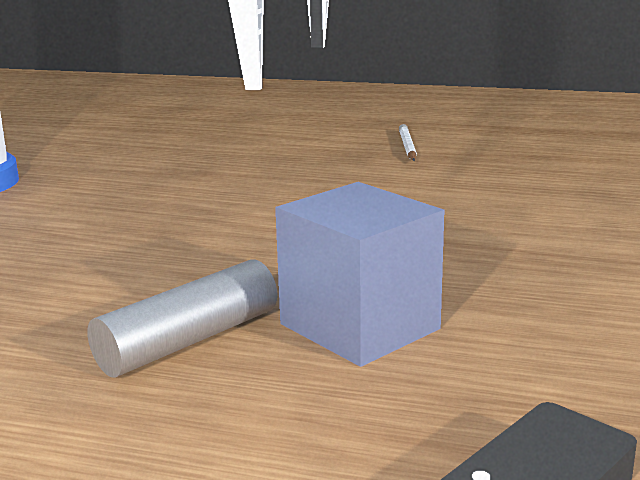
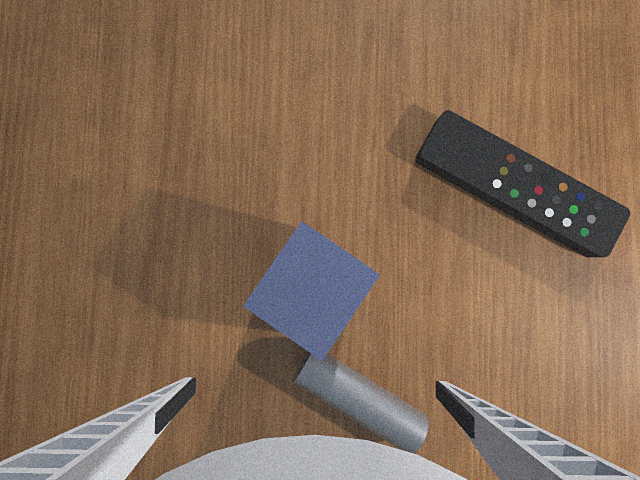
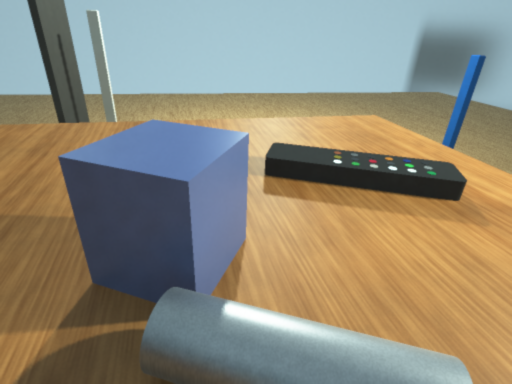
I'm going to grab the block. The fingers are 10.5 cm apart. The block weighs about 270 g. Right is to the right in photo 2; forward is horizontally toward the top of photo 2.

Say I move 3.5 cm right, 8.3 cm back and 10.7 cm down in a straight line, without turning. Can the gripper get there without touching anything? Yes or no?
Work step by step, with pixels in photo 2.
Path of the gripper's tip: (315, 387) to (365, 452)
Height above the table: 14.9 cm to 4.1 cm
Nothing is in the way.
Answer: Yes
